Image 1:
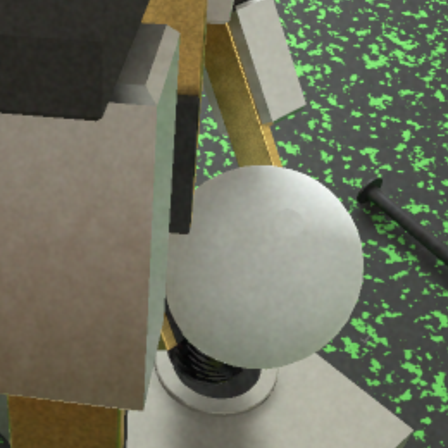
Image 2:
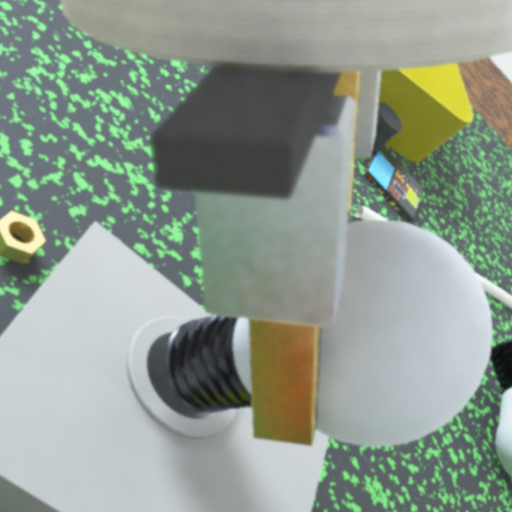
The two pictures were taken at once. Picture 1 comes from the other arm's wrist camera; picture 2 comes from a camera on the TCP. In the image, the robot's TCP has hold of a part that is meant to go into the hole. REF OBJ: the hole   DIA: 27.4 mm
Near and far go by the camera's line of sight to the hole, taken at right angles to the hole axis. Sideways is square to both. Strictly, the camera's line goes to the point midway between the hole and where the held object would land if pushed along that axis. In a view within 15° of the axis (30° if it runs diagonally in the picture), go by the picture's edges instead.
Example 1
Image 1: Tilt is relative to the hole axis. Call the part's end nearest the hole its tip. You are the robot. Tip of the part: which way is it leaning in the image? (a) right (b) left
b
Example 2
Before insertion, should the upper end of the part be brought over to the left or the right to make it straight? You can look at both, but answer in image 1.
left
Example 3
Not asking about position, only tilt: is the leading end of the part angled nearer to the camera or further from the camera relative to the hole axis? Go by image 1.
Further
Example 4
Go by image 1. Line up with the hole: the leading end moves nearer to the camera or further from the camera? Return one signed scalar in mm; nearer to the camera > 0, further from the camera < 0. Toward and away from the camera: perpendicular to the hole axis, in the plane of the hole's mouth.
-2.7
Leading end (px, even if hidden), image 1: [206, 345]
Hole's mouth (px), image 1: [216, 361]
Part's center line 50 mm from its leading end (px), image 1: [252, 278]
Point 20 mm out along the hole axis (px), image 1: [227, 320]
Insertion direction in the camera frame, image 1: [-0.05, 0.59, 0.81]
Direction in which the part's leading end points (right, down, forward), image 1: [-0.11, 0.32, 0.94]
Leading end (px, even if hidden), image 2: [197, 367]
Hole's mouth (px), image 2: [188, 374]
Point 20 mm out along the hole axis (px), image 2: [230, 344]
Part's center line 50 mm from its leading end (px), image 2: [350, 338]
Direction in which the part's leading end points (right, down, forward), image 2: [-0.77, 0.14, 0.63]
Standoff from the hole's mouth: 9.6 mm
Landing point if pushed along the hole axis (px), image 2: [177, 381]
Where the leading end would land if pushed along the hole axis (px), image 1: [202, 365]
